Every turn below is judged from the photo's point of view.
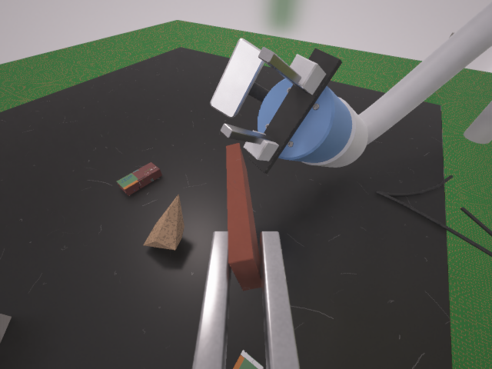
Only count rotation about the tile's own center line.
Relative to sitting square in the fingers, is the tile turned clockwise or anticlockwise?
anticlockwise
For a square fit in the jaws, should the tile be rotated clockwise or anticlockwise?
clockwise
